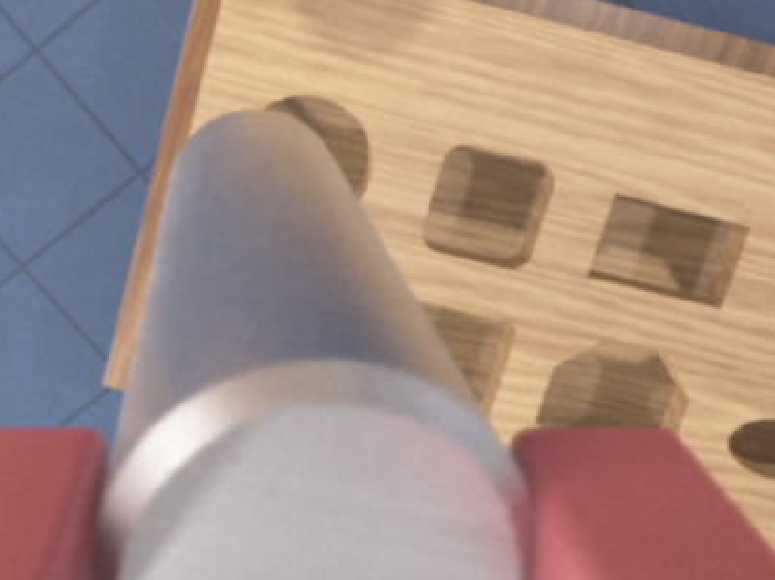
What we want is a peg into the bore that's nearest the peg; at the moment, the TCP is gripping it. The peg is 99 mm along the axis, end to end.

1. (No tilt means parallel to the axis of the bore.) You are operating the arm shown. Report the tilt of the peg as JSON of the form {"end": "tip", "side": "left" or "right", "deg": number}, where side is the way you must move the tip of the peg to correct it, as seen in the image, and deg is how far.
{"end": "tip", "side": "right", "deg": 3.0}

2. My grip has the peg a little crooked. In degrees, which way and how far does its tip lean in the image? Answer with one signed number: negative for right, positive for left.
3.0°

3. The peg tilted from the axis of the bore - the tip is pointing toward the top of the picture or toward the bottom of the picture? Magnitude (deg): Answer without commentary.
down, 1.2°

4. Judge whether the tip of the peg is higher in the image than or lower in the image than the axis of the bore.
higher

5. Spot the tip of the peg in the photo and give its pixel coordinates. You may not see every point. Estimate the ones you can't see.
[253, 189]

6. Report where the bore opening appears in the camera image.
[303, 162]

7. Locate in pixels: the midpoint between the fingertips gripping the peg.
[306, 478]

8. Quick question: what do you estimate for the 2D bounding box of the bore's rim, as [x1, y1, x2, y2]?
[235, 95, 372, 228]

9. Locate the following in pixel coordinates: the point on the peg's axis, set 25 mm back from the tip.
[261, 233]

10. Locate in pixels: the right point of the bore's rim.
[372, 162]

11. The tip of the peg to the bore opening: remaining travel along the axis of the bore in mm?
43 mm

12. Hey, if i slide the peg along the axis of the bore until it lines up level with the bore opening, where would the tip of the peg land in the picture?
[254, 135]
